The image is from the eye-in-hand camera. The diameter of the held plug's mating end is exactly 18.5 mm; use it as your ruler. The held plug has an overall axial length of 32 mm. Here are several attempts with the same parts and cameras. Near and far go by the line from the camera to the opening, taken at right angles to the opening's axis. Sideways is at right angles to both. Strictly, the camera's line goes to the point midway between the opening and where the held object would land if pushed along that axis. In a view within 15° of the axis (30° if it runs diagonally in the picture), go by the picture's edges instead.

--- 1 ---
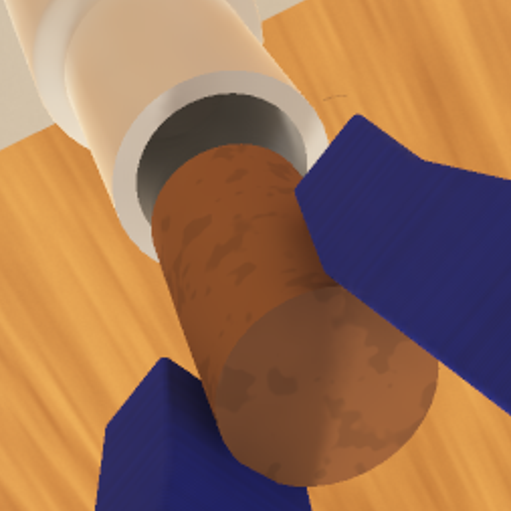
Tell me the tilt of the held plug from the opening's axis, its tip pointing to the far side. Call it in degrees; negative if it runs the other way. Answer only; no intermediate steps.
0

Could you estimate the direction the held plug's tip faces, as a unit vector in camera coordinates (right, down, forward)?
[-0.21, -0.36, 0.91]

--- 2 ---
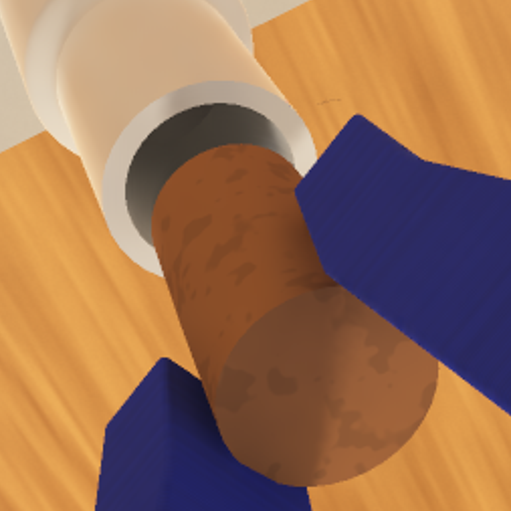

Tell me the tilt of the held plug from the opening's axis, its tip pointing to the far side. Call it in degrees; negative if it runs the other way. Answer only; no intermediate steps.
0

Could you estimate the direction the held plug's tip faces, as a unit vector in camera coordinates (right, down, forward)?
[-0.21, -0.36, 0.91]

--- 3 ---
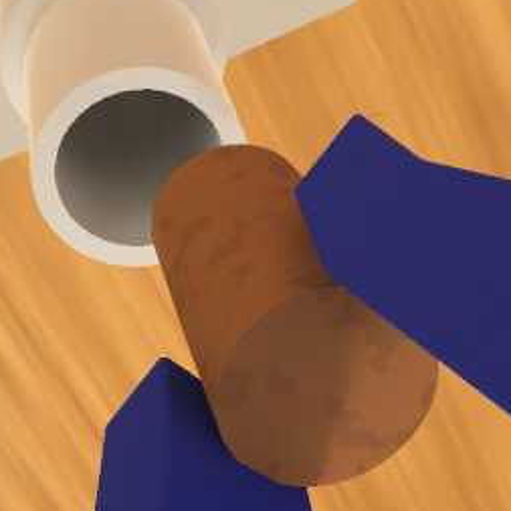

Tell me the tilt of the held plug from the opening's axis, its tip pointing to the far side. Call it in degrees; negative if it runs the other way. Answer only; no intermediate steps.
-2

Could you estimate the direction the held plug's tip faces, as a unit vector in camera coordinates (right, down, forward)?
[-0.21, -0.36, 0.91]
